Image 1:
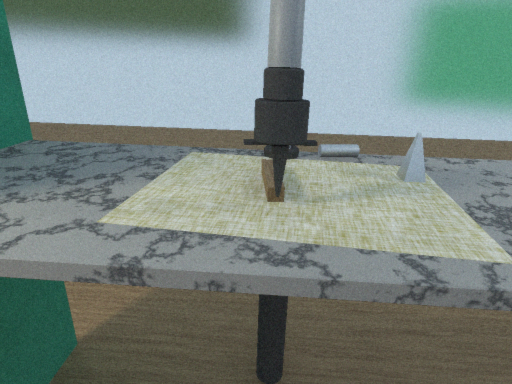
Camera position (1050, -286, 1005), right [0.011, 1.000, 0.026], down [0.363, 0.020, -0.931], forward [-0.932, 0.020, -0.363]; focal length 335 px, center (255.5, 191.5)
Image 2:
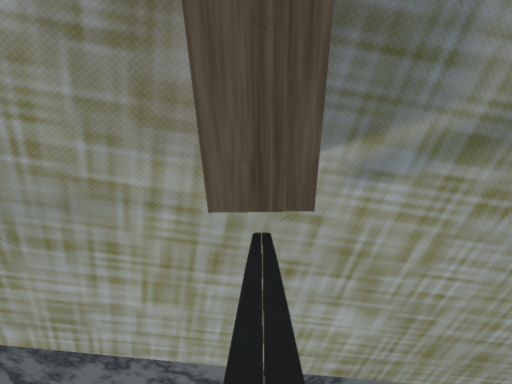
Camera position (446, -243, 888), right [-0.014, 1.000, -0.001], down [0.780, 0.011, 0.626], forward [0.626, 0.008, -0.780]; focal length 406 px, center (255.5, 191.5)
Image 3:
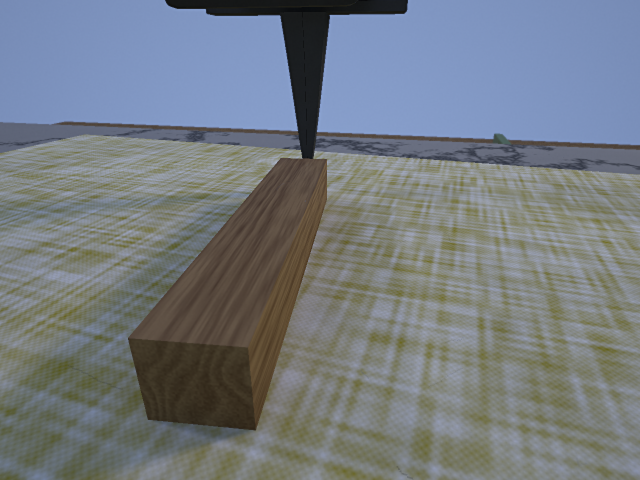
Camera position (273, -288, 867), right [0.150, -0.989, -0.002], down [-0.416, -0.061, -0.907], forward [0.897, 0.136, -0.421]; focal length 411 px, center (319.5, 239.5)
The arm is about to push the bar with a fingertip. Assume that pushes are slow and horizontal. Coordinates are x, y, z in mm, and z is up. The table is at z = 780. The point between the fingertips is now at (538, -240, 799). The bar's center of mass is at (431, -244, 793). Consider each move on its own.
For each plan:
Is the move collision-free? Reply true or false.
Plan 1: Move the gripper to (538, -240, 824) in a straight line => true
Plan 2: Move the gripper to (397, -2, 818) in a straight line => true
